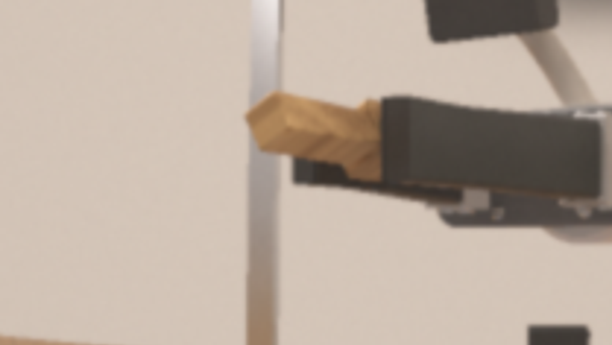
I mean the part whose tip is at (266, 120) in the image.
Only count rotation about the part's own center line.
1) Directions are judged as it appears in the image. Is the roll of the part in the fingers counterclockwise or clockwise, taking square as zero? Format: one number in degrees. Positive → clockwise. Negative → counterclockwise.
-30
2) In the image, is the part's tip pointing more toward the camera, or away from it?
toward
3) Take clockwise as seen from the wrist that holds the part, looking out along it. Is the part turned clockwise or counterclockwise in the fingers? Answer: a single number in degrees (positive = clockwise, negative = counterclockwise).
30
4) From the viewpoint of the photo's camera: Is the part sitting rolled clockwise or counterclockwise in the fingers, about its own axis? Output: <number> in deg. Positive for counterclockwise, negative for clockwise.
30
